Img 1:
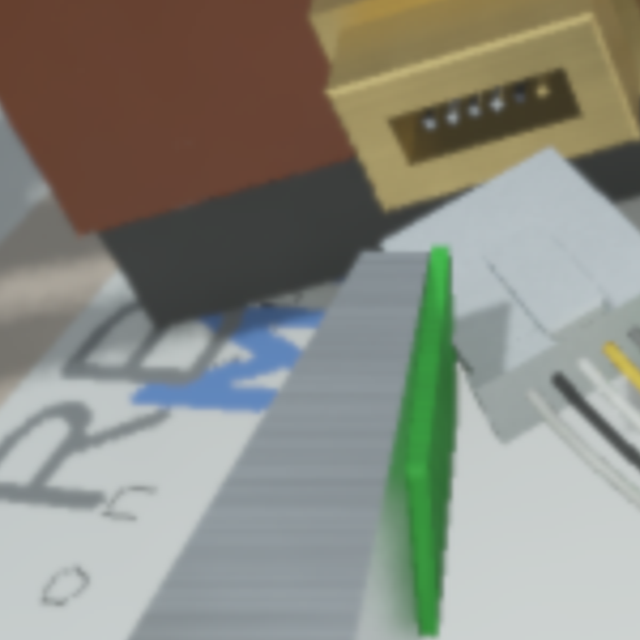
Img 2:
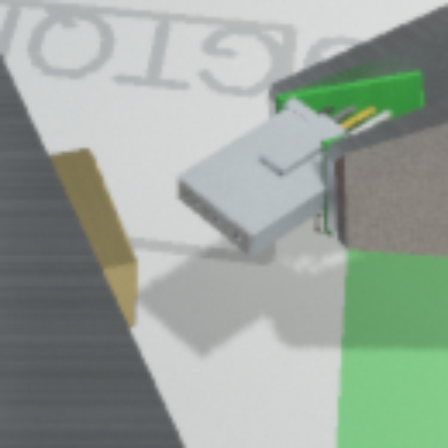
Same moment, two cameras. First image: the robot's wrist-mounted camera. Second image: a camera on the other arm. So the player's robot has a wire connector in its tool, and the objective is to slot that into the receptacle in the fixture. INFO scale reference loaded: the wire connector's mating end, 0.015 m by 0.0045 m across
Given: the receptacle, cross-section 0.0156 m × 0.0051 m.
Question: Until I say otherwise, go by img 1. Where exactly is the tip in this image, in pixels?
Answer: (476, 216)

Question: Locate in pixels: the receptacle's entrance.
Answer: (485, 117)

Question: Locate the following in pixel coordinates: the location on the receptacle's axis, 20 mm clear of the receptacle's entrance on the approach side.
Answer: (472, 261)

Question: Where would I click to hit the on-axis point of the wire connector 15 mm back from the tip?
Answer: (547, 298)

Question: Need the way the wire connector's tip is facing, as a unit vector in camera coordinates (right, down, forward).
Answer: [-0.38, -0.41, 0.83]

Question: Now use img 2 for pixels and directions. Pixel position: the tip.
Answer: (212, 216)

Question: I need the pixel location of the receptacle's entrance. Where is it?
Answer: (113, 235)

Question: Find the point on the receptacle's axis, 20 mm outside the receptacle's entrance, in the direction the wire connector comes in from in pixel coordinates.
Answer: (251, 210)

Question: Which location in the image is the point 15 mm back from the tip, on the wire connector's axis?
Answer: (289, 167)

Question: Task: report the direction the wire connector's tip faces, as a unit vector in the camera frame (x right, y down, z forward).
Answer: [-0.81, 0.43, -0.40]

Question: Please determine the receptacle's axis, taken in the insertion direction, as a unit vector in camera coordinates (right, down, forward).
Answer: [-0.98, 0.16, -0.11]

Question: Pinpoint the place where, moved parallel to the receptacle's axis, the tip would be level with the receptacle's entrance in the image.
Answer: (113, 234)

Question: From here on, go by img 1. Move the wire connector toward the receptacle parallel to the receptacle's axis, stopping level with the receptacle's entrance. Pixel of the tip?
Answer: (485, 116)

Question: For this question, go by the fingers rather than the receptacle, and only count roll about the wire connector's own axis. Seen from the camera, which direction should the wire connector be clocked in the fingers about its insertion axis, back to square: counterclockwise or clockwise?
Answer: clockwise

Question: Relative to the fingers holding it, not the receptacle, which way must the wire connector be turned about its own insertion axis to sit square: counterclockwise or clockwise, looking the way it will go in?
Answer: Clockwise

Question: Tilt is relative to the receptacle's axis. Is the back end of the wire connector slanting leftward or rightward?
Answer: It slants rightward.

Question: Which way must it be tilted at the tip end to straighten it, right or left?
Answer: right

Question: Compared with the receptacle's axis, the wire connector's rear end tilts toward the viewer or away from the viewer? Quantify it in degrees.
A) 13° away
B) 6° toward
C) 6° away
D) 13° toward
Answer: D

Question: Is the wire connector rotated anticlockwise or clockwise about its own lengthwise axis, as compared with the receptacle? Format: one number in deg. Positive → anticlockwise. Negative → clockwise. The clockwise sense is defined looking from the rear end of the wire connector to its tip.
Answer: +2
